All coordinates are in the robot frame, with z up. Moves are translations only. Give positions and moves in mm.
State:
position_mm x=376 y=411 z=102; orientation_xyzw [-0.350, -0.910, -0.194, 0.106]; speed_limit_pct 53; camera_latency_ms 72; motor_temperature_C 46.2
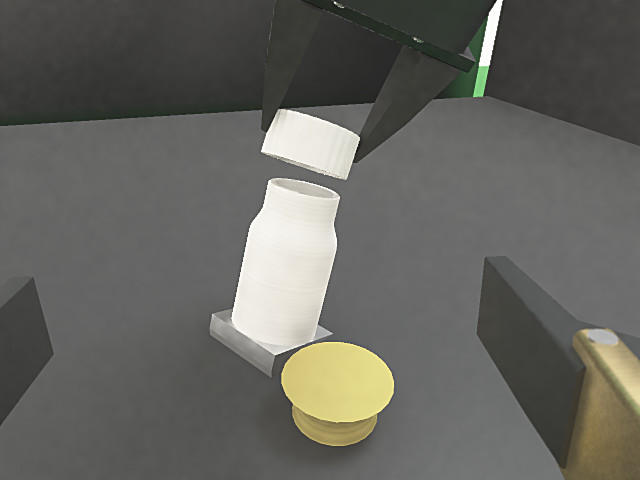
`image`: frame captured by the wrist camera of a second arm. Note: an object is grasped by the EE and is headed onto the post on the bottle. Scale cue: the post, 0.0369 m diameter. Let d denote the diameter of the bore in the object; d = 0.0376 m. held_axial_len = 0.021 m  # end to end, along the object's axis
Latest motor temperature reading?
46.2 C
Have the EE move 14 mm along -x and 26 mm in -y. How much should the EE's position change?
x=-14 y=-26 z=0
